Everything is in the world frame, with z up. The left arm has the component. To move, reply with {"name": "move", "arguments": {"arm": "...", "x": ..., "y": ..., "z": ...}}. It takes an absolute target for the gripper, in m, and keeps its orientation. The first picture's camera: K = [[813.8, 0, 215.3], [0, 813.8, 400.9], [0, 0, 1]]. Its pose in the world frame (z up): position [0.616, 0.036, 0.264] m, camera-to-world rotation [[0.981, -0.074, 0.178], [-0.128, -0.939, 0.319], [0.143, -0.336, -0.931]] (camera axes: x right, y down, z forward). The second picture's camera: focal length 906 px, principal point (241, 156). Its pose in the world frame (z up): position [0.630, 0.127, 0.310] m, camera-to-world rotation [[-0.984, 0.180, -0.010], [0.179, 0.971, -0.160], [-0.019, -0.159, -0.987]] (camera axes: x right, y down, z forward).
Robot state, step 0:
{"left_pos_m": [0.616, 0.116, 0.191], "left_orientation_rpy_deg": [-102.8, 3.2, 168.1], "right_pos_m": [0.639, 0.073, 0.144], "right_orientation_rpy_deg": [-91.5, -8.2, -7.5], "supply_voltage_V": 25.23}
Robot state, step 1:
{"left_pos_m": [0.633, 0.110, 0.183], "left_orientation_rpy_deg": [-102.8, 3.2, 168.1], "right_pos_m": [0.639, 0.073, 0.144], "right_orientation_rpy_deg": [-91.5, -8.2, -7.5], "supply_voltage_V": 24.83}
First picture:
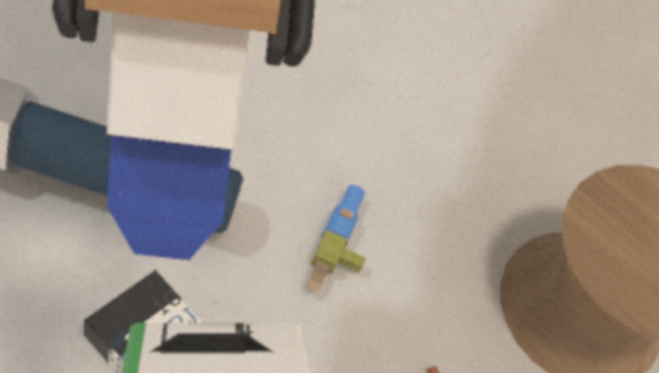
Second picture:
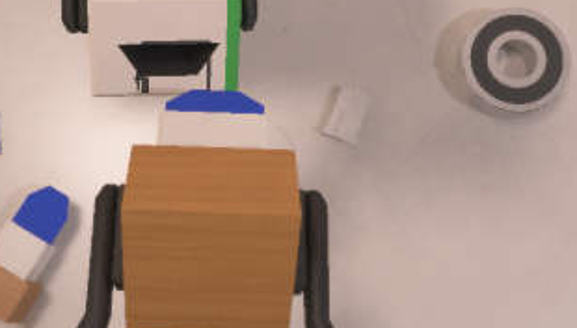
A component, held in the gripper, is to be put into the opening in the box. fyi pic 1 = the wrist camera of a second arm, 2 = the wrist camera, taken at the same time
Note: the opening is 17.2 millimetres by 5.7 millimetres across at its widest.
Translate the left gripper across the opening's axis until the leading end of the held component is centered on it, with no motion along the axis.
{"name": "move", "arguments": {"arm": "left", "x": 0.640, "y": 0.108, "z": 0.185}}
